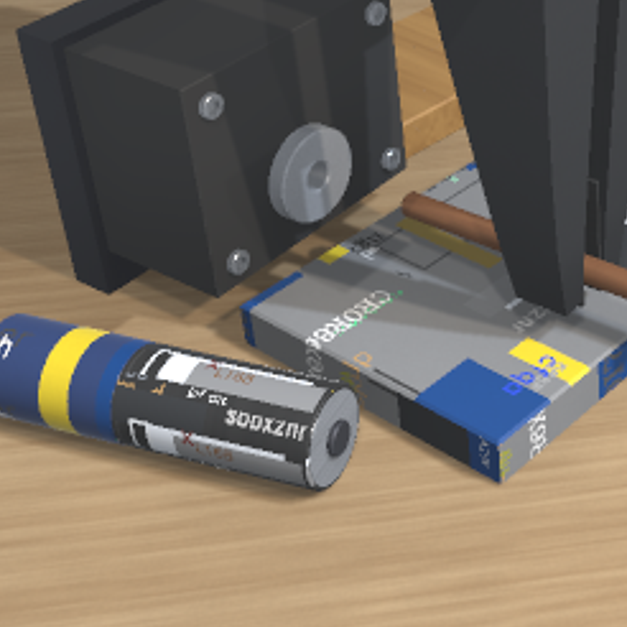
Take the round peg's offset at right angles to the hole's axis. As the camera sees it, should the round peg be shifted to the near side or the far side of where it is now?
the near side
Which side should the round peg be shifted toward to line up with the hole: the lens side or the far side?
the lens side
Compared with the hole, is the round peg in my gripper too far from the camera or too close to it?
It's too far from the camera.
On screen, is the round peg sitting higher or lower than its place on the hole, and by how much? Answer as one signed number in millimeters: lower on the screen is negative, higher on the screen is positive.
+1.1 mm
